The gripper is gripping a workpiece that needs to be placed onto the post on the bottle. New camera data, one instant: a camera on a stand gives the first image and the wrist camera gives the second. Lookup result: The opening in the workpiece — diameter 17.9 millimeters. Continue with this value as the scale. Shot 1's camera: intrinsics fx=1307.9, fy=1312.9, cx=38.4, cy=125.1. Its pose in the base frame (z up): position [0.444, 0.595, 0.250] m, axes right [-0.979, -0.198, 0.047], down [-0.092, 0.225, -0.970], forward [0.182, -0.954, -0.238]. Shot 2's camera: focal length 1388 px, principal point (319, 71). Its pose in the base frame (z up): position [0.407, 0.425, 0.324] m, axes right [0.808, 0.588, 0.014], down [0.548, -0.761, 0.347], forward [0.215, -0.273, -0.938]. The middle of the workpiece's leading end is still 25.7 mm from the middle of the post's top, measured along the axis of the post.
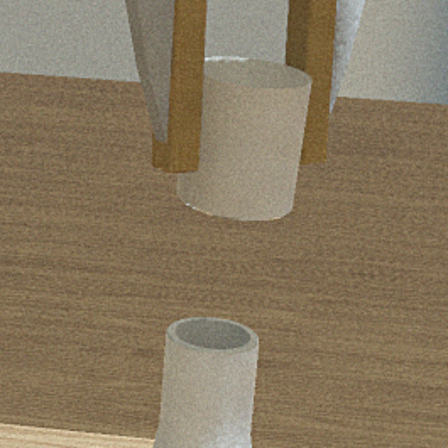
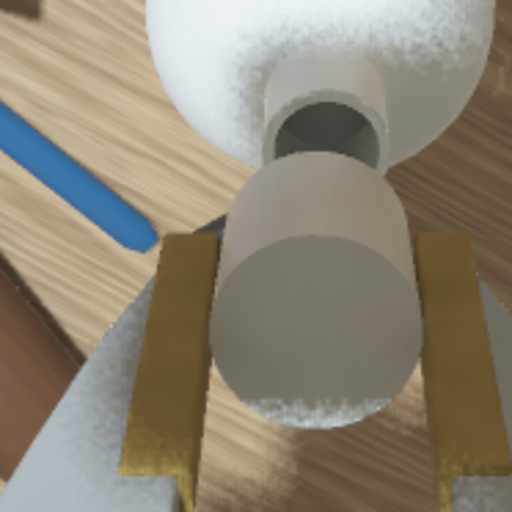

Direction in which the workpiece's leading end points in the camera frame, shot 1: [-0.09, 0.95, 0.29]
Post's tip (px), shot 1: (212, 333)
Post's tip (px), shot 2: (326, 151)
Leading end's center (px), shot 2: (316, 236)
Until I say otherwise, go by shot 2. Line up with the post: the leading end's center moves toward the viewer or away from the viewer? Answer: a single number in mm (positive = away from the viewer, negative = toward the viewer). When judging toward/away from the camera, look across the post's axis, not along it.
1
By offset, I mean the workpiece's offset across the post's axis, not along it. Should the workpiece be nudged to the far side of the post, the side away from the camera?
Yes
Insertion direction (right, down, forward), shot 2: [-0.01, -0.35, 0.94]
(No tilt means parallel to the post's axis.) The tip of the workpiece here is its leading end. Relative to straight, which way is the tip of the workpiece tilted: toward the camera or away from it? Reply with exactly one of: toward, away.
away
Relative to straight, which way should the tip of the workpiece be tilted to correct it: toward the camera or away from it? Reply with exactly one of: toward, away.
toward
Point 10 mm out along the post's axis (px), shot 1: (216, 282)
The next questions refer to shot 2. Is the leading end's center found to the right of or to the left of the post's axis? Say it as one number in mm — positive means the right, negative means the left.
-2
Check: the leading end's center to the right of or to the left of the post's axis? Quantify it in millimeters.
Left, 2 mm
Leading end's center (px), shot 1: (233, 200)
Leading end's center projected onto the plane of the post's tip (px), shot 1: (222, 334)
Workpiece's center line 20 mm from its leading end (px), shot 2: (316, 316)
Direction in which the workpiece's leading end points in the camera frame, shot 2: [0.00, -0.28, 0.96]
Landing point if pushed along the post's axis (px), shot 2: (314, 146)
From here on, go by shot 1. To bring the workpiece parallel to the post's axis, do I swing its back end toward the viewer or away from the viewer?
Away
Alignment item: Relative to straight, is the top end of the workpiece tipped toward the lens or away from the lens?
The top end is tipped 2.8° toward the lens.
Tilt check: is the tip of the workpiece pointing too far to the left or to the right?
left
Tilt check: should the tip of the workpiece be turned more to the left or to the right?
right
